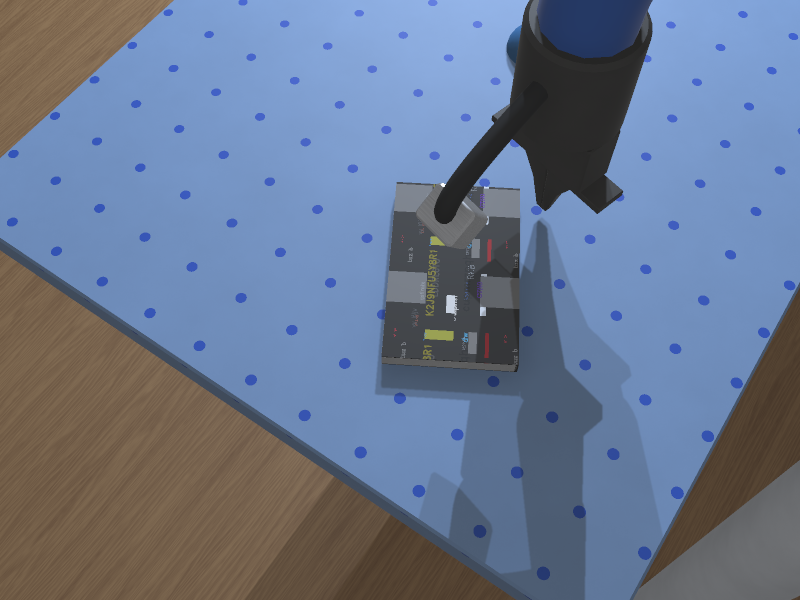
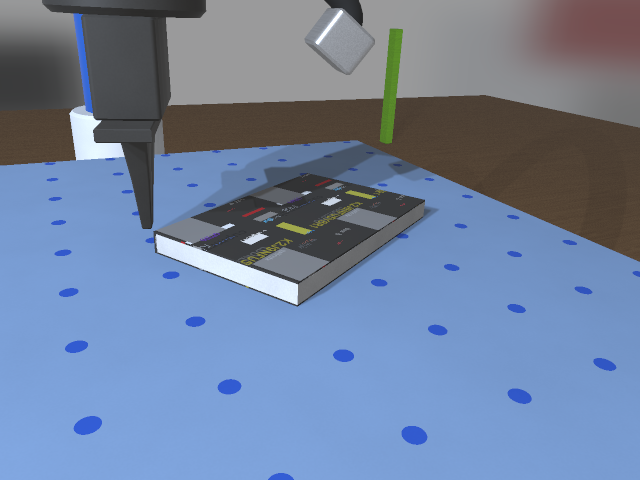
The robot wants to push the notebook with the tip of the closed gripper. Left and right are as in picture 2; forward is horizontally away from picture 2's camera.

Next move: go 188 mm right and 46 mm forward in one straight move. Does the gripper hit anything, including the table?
Yes
